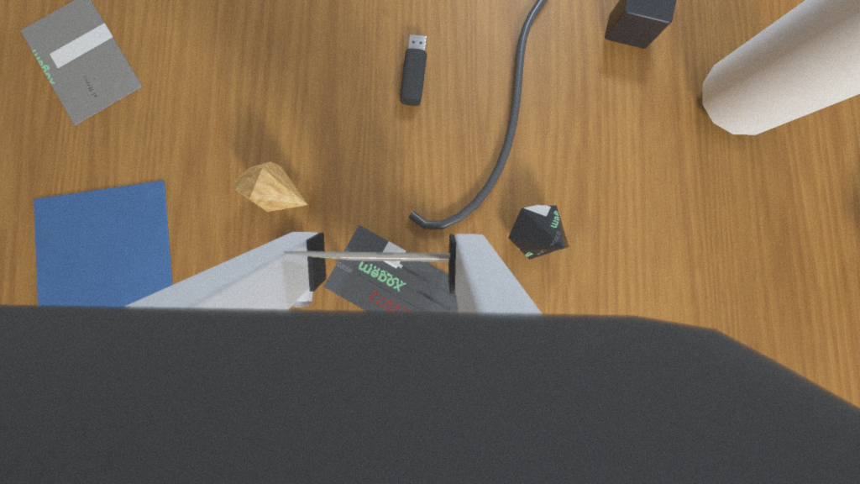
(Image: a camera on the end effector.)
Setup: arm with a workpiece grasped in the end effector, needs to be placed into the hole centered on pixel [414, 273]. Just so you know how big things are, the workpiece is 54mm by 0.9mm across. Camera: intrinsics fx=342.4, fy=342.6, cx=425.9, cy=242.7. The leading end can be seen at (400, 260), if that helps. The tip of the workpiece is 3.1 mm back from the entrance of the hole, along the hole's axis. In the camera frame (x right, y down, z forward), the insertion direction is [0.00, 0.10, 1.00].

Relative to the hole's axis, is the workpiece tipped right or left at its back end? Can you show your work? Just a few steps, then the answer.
Leading end at (400, 260)
50 mm back along its center line: (385, 257)
If it were straight, that would be at (392, 254)
The difference has a component of 6.8 px left
At about 2.35 px/mm, that's 6.8 / 2.35 = 2.9 mm
Its back end leans asin(2.9 / 50) = 3° that way, so its leading end points right
So: left
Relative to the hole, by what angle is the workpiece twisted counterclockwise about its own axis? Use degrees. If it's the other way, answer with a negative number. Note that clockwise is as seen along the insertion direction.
28
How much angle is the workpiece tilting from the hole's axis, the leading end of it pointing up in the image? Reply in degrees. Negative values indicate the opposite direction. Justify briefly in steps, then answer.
Leading end at (400, 260)
50 mm back along its center line: (385, 257)
If it were straight, that would be at (392, 254)
The difference has a component of 2.6 px down in the image
At about 2.35 px/mm, that's 2.6 / 2.35 = 1.1 mm
Its back end leans asin(1.1 / 50) = 1° that way, so its leading end points up in the image
So: 1
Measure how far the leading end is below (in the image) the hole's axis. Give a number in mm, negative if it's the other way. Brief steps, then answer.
Leading end at (400, 260), hole at (414, 273)
Gap along the axis ≈ 3.1 mm
Pushed straight in, it lands at (401, 260)
Its miss has a component of 12.9 px up in the image
Scale that way ≈ 1.73 px/mm
Offset = 12.9 / 1.73 = 7.5 mm
So: -7.5
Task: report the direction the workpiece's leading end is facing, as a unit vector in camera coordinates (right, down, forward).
[0.05, 0.08, 1.00]
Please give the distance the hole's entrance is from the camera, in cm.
19.9 cm
